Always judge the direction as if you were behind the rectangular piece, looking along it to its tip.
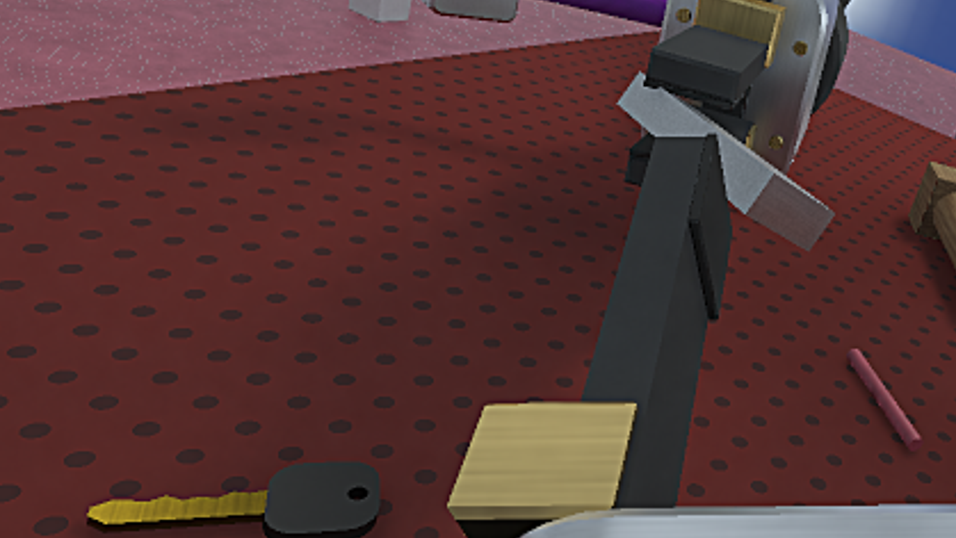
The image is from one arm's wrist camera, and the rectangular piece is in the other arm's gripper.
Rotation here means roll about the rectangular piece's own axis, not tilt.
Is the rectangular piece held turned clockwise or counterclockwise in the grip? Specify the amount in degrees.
25.6° counterclockwise
